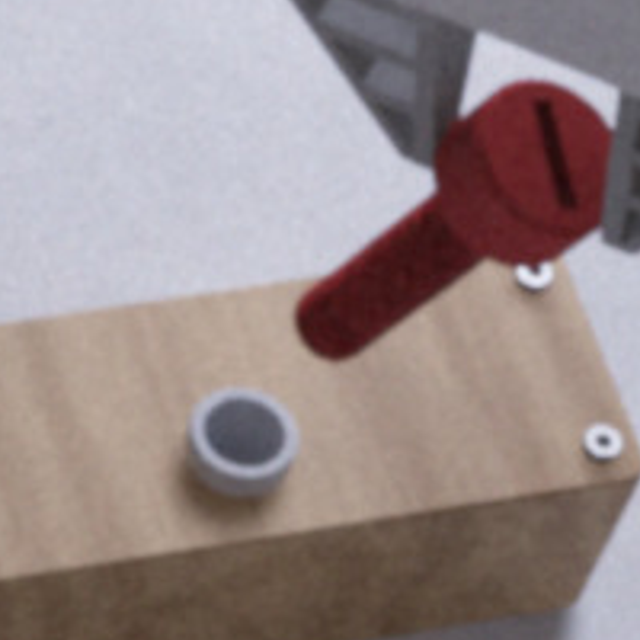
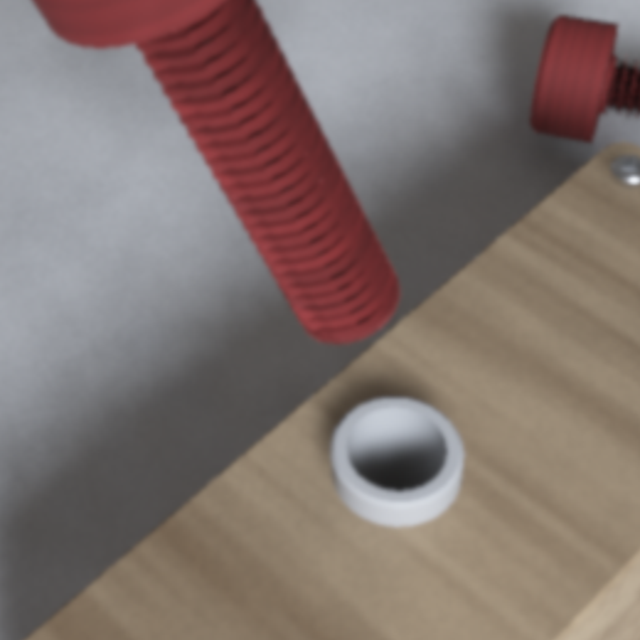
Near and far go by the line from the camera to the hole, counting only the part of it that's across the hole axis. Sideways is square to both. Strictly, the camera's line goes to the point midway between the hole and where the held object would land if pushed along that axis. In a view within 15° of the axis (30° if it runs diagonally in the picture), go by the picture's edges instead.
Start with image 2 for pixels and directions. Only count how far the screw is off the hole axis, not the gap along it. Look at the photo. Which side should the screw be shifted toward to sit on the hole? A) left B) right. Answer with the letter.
B
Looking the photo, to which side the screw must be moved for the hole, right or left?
Right
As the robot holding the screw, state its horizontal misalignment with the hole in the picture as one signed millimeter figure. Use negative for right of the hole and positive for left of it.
+4.8 mm
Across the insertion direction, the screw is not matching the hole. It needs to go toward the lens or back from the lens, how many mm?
Back from the lens, 1.6 mm.
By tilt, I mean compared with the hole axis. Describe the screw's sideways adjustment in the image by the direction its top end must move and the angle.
Right, 19.5°
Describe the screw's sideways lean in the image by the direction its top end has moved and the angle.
Left, 19.5°
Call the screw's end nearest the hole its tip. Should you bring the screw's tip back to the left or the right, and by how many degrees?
The left, 19.5°
